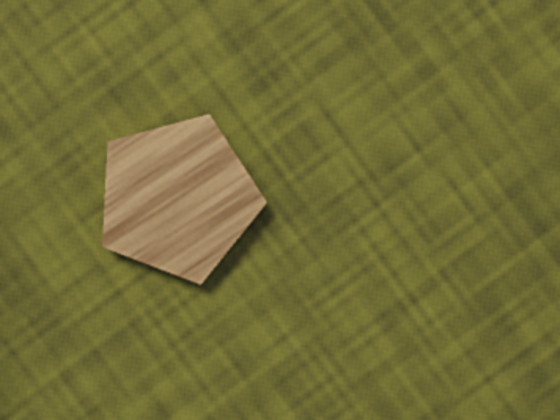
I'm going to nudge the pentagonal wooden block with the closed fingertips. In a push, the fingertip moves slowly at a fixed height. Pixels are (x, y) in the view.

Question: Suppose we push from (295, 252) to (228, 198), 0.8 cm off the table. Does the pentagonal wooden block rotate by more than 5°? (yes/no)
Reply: yes
